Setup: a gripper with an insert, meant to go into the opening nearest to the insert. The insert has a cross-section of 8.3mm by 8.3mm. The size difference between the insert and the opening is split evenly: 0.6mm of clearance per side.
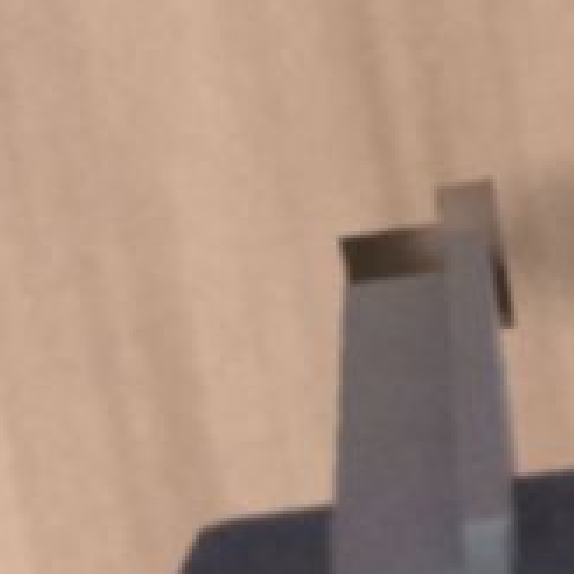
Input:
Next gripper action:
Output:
It's lined up and straight, so slide it straight in.
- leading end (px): [422, 302]
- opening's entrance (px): [424, 265]
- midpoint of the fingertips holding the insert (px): [430, 533]
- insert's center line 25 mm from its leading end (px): [428, 521]

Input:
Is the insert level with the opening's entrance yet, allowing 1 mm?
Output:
no
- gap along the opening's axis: 6.3 mm
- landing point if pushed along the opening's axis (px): [420, 259]
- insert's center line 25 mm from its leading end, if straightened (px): [428, 521]
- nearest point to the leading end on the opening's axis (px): [426, 308]
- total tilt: 0°
